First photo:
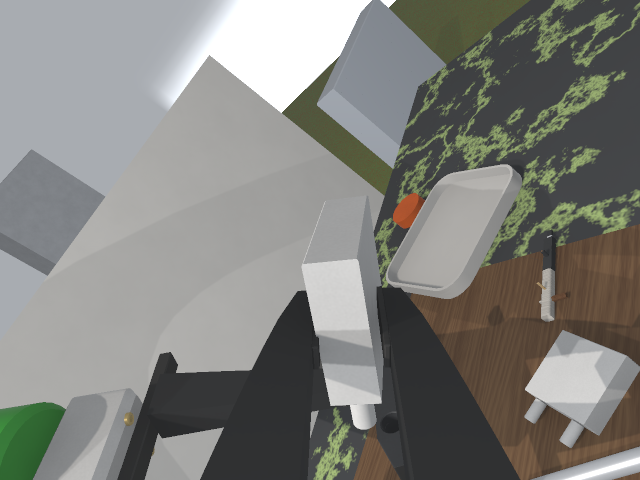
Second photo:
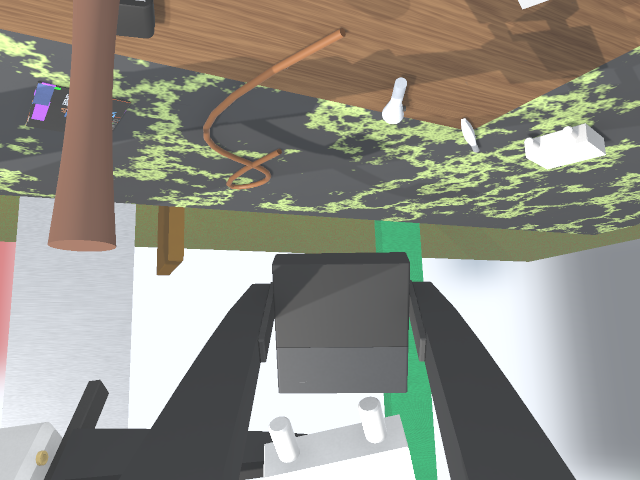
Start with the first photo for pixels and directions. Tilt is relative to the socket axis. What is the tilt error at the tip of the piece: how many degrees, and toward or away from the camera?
7° toward the camera
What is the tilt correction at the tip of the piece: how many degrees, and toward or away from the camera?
7° away from the camera
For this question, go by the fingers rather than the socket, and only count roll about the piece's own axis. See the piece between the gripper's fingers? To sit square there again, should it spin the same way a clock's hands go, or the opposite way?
It should spin the opposite way to a clock's hands, by 6°.
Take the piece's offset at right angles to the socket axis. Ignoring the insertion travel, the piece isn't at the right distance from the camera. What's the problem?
It's too close to the camera.
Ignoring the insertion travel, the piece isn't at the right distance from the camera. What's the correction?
Move it farther from the camera.
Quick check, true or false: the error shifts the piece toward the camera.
True
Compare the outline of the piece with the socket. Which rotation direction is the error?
Clockwise
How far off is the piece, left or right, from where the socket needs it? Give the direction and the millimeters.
5.9 mm left
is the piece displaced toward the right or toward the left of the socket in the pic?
toward the left
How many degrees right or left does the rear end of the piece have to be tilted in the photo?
15° left.
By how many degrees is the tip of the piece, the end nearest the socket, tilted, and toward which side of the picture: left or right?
15° to the left
